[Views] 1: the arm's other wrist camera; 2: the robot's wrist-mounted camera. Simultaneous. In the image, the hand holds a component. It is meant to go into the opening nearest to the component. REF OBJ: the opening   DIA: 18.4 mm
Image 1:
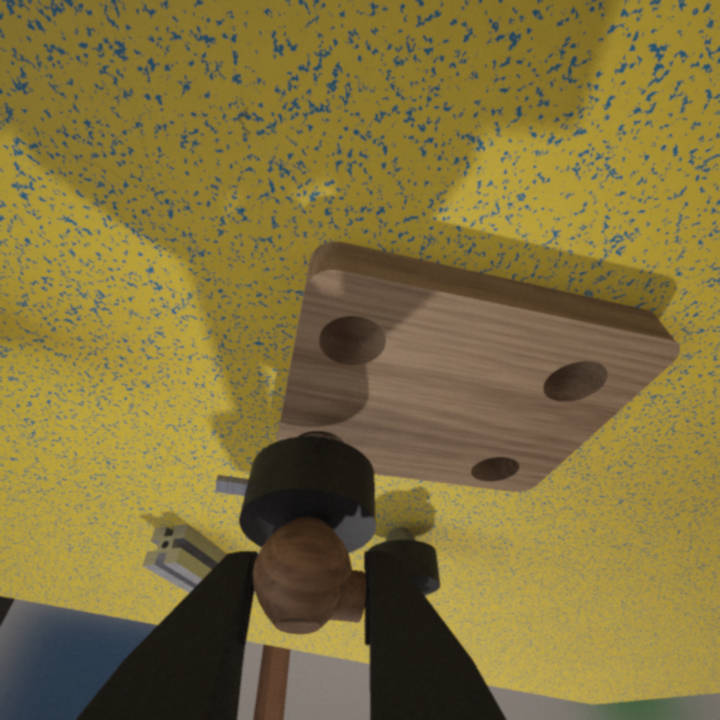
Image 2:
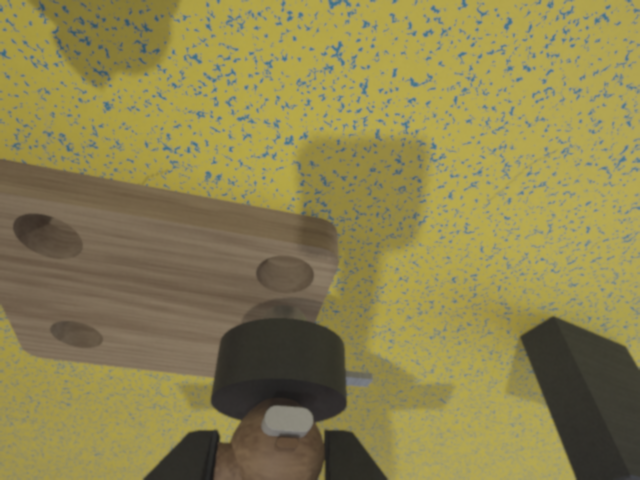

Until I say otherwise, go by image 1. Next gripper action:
Swing the component's rear end 5.2° away from the camera, pivoting on its tip. Shift the component 0.9 mm right and 11.1 mm away from the camera. Then slide it straight in.
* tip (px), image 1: (316, 445)
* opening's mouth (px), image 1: (319, 445)
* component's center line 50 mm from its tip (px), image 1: (298, 612)
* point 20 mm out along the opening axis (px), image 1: (315, 497)
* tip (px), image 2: (284, 314)
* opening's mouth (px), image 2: (285, 275)
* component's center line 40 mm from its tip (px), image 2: (276, 449)
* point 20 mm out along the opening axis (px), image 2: (280, 329)
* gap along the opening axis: 7.2 mm
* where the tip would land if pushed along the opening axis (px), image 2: (285, 297)
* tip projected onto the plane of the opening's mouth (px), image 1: (318, 427)

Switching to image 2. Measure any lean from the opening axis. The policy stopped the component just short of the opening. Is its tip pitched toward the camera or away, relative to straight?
Its tip is pitched toward the camera.

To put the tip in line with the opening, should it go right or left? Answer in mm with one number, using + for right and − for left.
-0.8

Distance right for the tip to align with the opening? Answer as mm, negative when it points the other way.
-0.8
